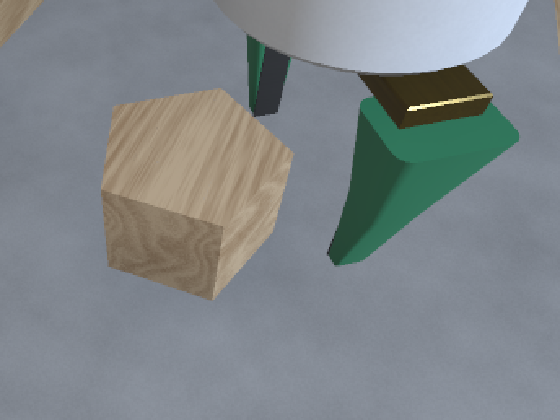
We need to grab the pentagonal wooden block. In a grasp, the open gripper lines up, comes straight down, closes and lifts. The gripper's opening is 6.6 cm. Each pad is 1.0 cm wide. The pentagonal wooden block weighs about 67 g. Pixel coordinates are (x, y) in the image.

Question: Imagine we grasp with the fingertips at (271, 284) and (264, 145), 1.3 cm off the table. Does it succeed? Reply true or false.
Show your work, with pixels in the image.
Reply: Way in: clear.
The fingers overlap it by 2.9 cm from their tips.
They meet a corner or a slope.
That's too steep for friction to hold.
Answer: false
